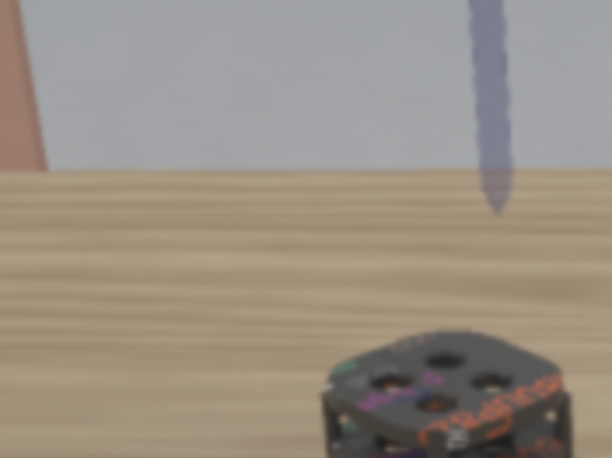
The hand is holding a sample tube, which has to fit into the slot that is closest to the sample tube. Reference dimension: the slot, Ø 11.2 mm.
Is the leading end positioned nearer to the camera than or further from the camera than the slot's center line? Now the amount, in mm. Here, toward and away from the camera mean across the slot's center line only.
further, 4.9 mm

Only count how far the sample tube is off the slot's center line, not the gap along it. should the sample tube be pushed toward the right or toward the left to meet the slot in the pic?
toward the left

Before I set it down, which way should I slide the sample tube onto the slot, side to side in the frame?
Left

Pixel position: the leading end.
(498, 212)

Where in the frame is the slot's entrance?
(491, 380)

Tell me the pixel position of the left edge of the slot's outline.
(470, 380)

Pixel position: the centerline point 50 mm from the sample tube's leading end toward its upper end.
(487, 19)

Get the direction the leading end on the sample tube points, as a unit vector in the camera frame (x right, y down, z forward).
[0.03, 0.77, 0.64]

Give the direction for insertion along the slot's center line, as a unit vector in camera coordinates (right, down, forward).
[0.01, 0.85, 0.53]

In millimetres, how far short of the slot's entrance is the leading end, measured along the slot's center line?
43.8 mm

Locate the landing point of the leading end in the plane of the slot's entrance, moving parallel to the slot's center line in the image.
(504, 371)

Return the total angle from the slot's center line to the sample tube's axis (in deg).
7.8 deg
